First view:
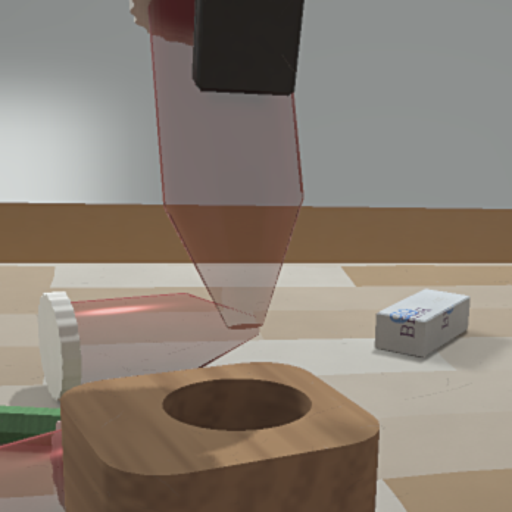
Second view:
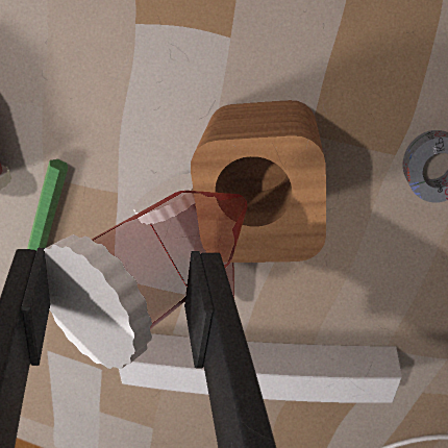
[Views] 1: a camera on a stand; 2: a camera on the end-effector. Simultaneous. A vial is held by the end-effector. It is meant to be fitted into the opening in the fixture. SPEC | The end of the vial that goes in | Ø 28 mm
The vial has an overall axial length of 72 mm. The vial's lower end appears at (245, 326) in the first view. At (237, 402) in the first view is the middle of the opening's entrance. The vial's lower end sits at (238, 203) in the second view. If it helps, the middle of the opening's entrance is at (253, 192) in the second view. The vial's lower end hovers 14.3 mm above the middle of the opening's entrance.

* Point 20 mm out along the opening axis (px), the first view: (238, 304)
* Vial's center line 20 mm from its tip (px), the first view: (236, 227)
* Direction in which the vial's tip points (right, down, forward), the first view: [0.10, 0.99, -0.12]
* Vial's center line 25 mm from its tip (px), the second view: (196, 233)
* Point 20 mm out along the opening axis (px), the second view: (249, 219)
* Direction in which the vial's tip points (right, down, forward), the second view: [0.66, -0.36, 0.66]
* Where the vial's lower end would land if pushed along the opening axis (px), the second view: (242, 185)
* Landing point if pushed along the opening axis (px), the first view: (244, 394)

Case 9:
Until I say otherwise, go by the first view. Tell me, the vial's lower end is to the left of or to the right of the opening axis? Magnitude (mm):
1 mm right

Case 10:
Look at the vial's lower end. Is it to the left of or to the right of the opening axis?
Right

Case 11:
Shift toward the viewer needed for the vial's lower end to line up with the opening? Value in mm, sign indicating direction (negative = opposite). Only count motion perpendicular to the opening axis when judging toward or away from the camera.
5

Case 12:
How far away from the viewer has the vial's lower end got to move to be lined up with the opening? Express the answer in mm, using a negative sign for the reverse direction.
-5

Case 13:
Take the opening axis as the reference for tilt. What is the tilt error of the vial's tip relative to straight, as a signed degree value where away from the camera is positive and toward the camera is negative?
-25°

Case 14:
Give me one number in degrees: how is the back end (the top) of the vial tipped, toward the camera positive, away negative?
-25°

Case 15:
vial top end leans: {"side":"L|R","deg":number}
{"side":"L","deg":5}

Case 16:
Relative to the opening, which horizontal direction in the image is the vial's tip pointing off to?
Right
